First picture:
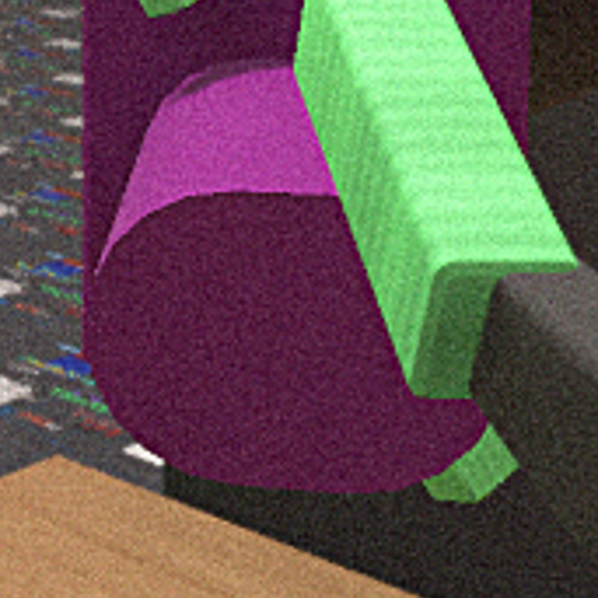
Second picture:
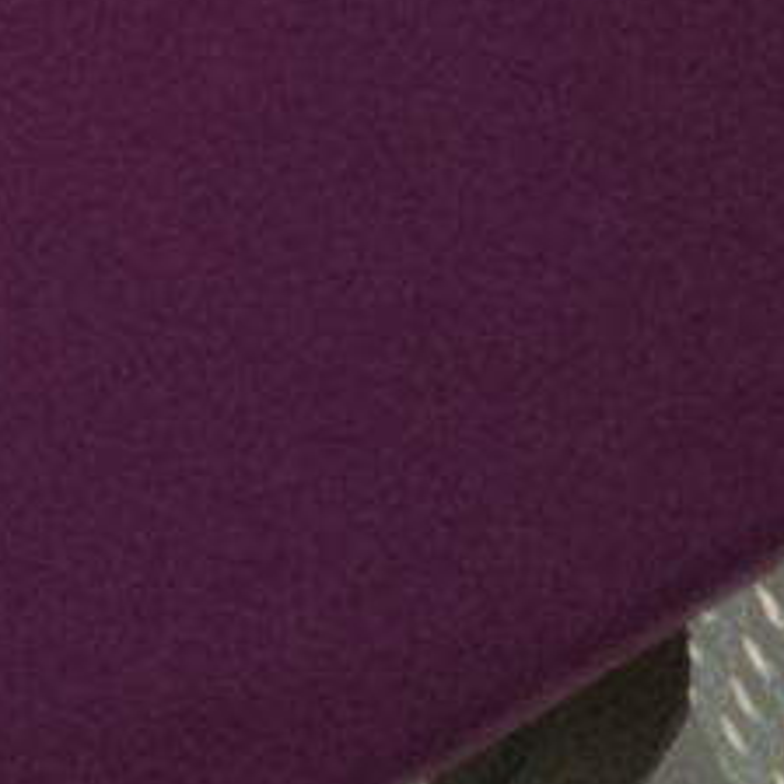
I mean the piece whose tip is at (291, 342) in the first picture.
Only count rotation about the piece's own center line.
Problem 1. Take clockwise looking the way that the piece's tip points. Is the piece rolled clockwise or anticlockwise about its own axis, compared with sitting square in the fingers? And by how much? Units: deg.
30° anticlockwise
